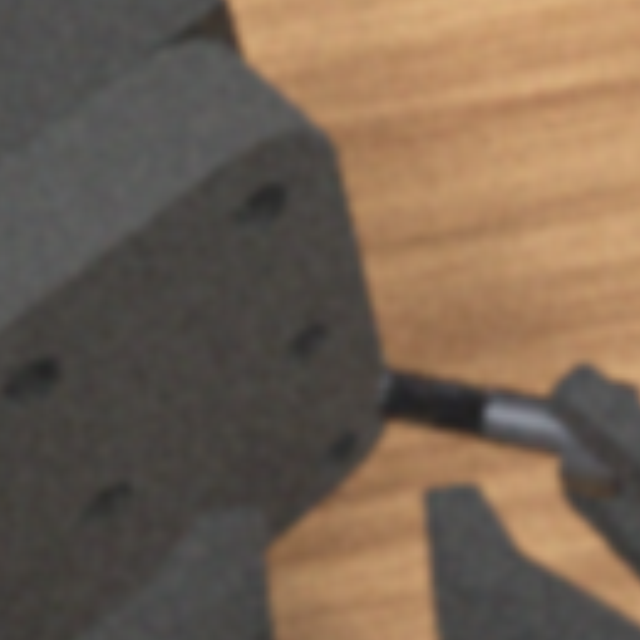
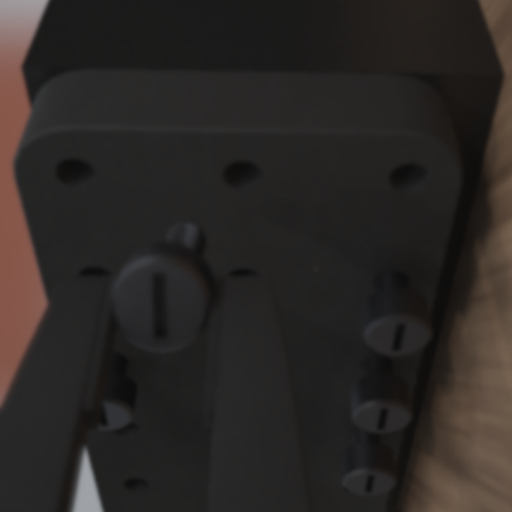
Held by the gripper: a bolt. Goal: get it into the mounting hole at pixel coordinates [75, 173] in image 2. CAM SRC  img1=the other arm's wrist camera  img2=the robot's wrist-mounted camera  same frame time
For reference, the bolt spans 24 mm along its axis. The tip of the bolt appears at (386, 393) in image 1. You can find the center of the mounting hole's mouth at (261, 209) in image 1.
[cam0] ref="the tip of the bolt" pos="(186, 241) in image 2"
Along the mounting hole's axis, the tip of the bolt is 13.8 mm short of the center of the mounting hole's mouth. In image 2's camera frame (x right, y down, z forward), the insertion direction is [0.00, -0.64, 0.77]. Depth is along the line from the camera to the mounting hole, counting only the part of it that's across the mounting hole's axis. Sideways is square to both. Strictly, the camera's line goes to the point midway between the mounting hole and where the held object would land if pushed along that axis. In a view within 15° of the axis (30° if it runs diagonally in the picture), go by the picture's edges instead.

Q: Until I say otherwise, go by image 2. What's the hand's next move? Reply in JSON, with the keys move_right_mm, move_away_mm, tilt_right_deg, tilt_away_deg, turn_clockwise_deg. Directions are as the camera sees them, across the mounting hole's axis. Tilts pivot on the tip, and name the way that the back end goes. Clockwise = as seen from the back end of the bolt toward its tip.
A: {"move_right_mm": -17.9, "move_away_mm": 4.6, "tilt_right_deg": 8, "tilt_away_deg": 32, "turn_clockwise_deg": 0}

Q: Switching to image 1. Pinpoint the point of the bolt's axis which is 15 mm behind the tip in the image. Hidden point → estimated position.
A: (534, 423)

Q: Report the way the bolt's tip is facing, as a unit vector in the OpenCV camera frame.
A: [-0.96, -0.17, 0.21]

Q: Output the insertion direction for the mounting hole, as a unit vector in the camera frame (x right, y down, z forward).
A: [-0.67, -0.60, 0.44]

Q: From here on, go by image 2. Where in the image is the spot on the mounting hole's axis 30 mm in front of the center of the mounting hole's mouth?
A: (29, 340)

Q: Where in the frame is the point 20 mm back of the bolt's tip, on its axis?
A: (165, 291)

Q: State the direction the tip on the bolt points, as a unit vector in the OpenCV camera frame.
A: [0.01, -0.12, 0.99]

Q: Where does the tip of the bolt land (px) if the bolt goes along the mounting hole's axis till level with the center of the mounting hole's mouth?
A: (194, 172)

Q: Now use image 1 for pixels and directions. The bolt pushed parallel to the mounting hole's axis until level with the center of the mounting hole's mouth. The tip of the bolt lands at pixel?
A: (297, 307)

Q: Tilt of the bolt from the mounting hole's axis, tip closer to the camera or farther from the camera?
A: closer
